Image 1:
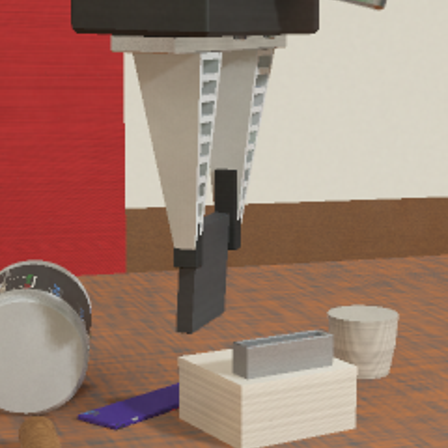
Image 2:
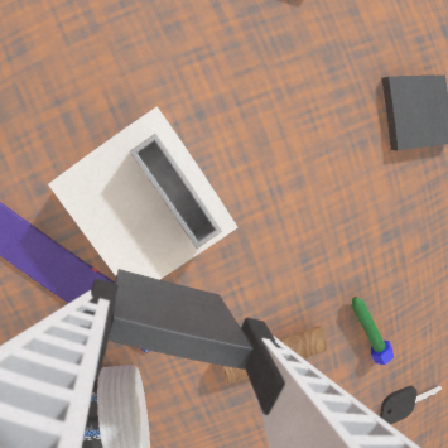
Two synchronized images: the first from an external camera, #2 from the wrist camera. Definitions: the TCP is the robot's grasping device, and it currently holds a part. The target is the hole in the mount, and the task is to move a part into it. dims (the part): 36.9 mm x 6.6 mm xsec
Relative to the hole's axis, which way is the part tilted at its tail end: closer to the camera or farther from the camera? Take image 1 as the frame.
Closer

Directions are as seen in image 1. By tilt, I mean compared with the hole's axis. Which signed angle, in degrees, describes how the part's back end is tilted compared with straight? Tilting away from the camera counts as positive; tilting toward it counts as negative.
-2°

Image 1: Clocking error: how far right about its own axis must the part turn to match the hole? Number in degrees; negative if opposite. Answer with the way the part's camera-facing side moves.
-39

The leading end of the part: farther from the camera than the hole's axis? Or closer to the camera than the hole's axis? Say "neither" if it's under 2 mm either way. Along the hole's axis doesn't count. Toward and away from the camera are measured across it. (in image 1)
Farther

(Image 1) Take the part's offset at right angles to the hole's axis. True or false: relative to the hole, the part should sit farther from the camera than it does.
False

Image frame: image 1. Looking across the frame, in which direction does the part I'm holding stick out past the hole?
To the left.

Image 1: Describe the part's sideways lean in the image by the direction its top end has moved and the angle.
Right, 3°

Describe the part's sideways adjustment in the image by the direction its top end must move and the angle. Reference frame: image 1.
Left, 3°

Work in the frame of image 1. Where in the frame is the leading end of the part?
(200, 322)

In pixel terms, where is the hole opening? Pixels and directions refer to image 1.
(283, 338)

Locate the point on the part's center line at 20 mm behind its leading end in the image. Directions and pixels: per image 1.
(203, 273)

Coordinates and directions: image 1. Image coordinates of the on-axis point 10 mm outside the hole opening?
(284, 313)

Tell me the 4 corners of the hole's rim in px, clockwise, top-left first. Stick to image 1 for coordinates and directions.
(239, 341), (316, 330), (327, 334), (248, 345)

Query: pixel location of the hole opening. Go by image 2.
(177, 192)

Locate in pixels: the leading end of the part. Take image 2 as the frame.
(167, 290)

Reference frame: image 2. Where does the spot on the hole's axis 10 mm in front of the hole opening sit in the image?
(179, 196)

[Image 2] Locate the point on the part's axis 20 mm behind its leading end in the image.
(173, 312)

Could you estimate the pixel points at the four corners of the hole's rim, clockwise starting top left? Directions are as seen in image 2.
(136, 153), (154, 140), (215, 230), (198, 242)

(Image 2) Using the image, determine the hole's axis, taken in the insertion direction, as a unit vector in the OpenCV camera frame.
[-0.01, -0.21, 0.98]

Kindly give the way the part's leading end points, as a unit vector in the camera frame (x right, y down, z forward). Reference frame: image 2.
[-0.04, -0.16, 0.99]

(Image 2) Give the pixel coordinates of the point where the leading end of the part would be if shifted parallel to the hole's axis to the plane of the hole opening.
(166, 285)

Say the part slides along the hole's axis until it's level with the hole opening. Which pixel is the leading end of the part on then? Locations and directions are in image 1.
(200, 334)

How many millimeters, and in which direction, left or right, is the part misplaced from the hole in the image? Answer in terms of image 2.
12.3 mm, left

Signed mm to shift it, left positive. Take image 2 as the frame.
-12.3 mm
